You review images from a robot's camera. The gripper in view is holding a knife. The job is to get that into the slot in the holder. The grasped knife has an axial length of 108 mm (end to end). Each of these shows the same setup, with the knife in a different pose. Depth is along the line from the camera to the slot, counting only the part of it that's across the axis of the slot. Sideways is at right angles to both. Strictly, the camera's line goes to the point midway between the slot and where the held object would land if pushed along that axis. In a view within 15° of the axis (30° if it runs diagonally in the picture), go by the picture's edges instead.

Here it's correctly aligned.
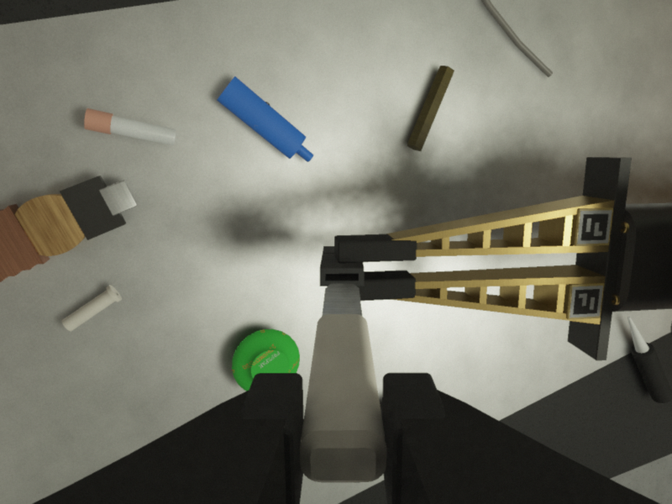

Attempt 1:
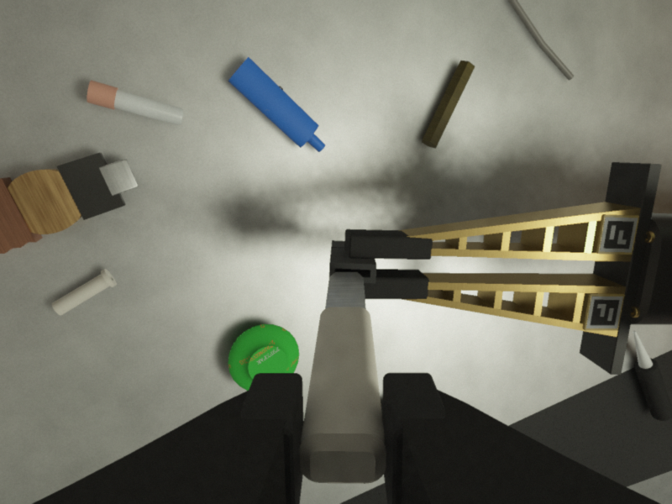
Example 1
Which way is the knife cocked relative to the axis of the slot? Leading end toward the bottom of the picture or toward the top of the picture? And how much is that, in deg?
3° up
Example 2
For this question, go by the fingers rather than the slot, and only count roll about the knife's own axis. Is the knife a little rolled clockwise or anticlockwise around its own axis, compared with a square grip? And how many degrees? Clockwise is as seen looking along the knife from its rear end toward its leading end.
0°
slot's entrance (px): [352, 272]
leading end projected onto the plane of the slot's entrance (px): [346, 272]

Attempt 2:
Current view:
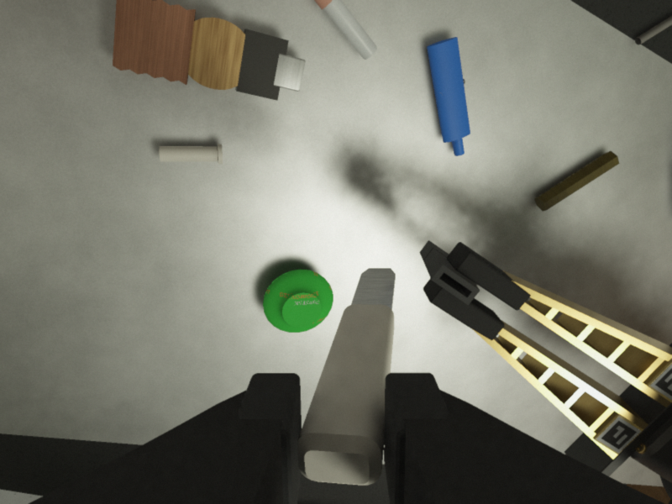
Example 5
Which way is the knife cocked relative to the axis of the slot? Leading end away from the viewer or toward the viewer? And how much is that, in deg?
0°
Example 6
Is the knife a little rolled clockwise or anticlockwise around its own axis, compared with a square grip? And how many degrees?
2° anticlockwise
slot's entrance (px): [455, 285]
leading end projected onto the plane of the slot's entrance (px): [379, 264]

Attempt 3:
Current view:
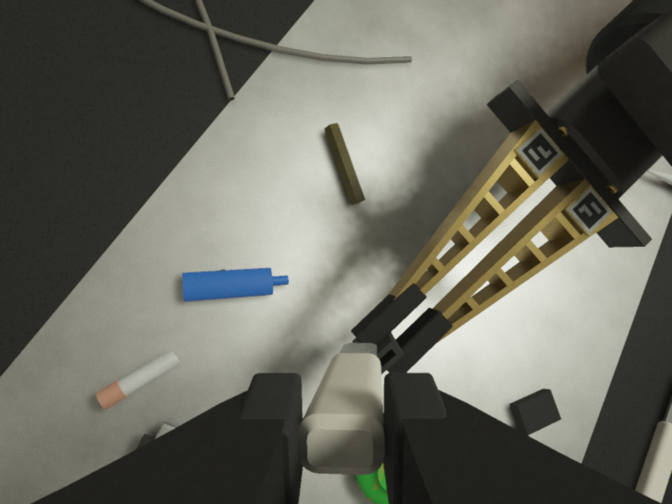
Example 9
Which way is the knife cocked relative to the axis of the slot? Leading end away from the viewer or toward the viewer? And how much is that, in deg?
8° away
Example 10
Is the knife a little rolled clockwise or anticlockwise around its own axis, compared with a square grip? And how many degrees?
0°
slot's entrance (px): [381, 362]
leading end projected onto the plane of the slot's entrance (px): [359, 339]

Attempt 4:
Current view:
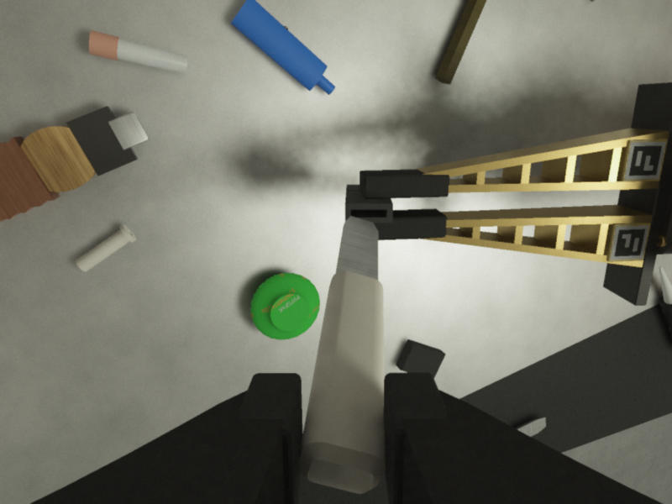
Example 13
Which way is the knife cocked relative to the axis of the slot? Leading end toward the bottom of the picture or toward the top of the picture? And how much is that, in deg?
11° up
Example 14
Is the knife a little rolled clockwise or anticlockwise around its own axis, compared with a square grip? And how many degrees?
16° clockwise
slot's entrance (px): [368, 213]
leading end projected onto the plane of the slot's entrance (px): [361, 215]
